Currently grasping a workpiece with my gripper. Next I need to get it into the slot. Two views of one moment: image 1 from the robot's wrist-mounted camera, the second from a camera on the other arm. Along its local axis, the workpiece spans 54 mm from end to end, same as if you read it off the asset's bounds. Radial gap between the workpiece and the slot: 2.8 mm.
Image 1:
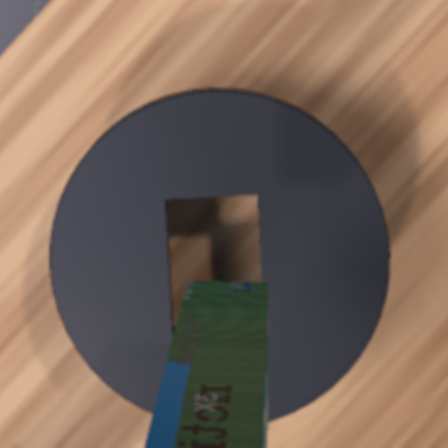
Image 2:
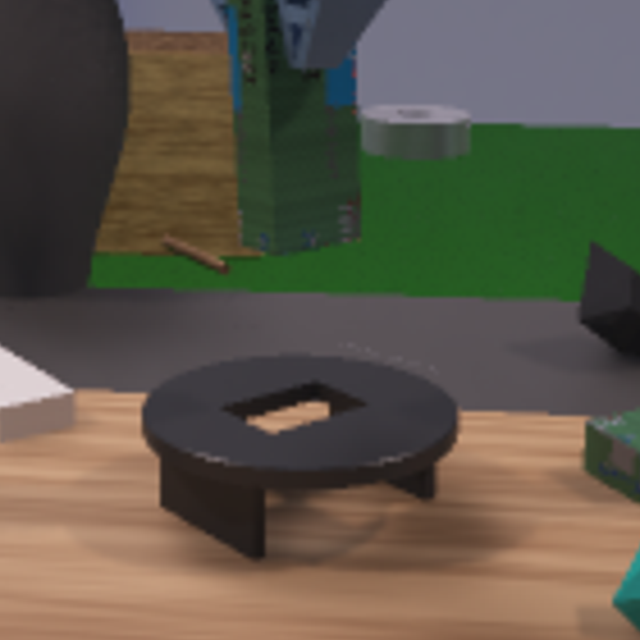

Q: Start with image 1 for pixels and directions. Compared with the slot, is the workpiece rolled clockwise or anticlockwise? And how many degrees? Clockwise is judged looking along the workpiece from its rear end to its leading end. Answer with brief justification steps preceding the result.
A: Across its leading end, its midline runs from [187, 346] to [268, 348]
Matched to the slot, that would run from [188, 348] to [268, 346]
So it's rolled about 3° clockwise
Final answer: clockwise, 3 degrees

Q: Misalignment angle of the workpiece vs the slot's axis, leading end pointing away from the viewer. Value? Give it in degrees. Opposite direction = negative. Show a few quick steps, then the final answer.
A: Leading end at [227, 347]
20 mm back along its center line: [219, 415]
If it were straight, that would be at [226, 410]
The difference has a component of 5.2 px away from the viewer
At about 7.47 px/mm, that's 5.2 / 7.47 = 0.7 mm
Its rear end leans asin(0.7 / 20) = 2° that way, so its leading end points toward the viewer
Final answer: -2

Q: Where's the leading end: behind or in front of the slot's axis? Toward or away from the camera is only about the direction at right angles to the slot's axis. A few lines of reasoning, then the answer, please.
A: Image 1: leading end at [227, 347], slot at [214, 265]
Image 2: leading end at [301, 242], slot at [294, 405]
Let g be the gap along the axis, d the offset away from image 1's camera, and s the offset to the right in image 1
s ≈ 2.9 mm
In image 1 it looks 11.9 mm out along the axis: 0.31 g + 0.95 d - 0.02 s = 11.9
In image 2 it looks 32.5 mm out along the axis: 0.93 g - 0.2 d - 0.3 s = 32.5
Solving: g = 36.1 mm, d = 0.8 mm
Final answer: behind

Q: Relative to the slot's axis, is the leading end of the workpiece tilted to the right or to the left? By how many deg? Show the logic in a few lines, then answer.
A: Leading end at [227, 347]
20 mm back along its center line: [219, 415]
If it were straight, that would be at [226, 410]
The difference has a component of 6.8 px to the left
At about 7.56 px/mm, that's 6.8 / 7.56 = 0.9 mm
Its rear end leans asin(0.9 / 20) = 3° that way, so its leading end points to the right
Final answer: right, 3 degrees

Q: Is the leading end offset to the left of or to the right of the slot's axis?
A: right
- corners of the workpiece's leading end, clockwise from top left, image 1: [187, 279], [268, 281], [268, 414], [188, 411]
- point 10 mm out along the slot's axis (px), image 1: [213, 283]
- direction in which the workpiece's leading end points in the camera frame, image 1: [0.08, -0.06, 1.00]
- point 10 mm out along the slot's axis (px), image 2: [295, 360]
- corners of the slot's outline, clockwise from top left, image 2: [218, 407], [316, 381], [370, 404], [271, 432]
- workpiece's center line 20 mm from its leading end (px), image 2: [297, 143]
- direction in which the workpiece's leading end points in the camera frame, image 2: [0.04, 0.94, 0.33]
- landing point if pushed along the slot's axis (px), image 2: [299, 410]
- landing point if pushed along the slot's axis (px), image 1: [229, 269]

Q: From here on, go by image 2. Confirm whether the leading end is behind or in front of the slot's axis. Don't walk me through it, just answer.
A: in front

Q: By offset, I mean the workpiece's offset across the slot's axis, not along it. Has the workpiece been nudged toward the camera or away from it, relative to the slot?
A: Toward it

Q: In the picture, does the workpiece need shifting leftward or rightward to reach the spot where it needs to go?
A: It needs shifting leftward.

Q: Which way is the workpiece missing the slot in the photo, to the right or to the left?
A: It's missing it to the right.
